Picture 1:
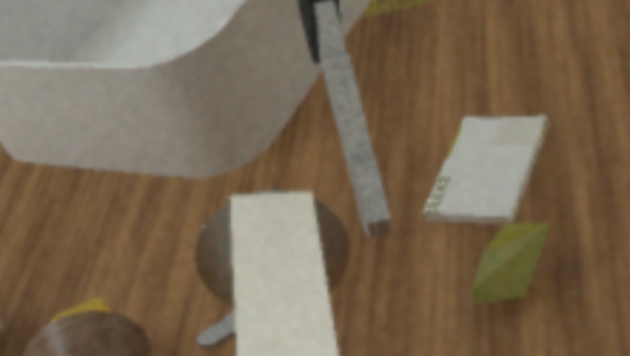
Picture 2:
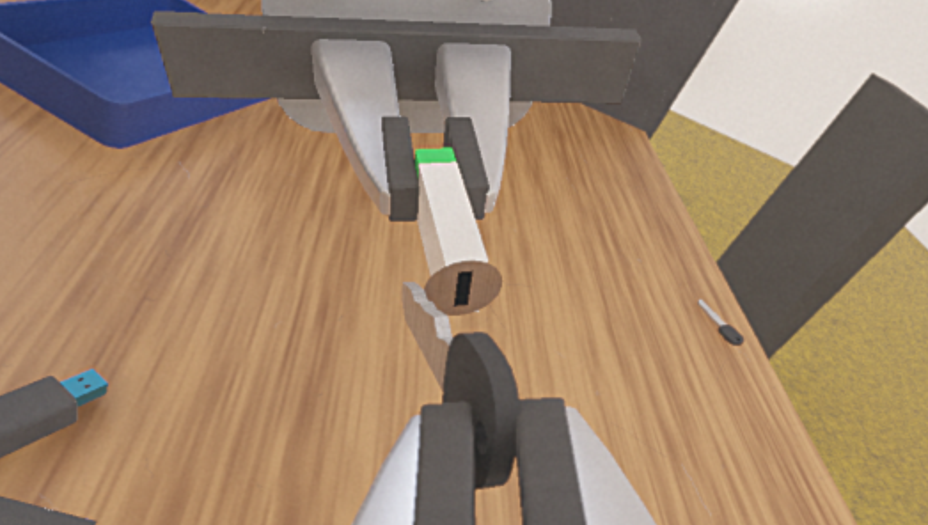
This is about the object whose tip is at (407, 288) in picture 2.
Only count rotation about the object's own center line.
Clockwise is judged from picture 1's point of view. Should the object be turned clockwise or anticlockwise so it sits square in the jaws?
clockwise
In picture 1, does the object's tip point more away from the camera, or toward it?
toward
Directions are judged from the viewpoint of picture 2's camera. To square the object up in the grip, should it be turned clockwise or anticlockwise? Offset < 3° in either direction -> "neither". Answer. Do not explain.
anticlockwise
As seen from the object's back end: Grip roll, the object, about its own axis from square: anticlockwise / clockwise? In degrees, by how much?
clockwise, 11.4°
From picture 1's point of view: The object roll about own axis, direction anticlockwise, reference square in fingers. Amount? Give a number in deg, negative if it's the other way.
11.4
